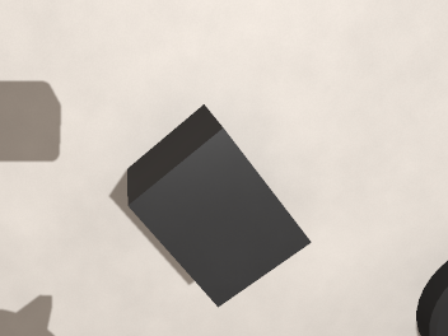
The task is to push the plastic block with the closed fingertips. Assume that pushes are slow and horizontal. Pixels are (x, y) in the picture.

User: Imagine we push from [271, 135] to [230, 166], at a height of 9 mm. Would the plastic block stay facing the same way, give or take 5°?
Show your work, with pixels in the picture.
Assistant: In the picture, it goes mostly left.
The center of mass is at [210, 202]. Projected to the push's height, it's at [204, 188].
The push's line passes through the center of mass.
Pushing left, through the center of mass, slides it with almost no turn.
Answer: Yes.
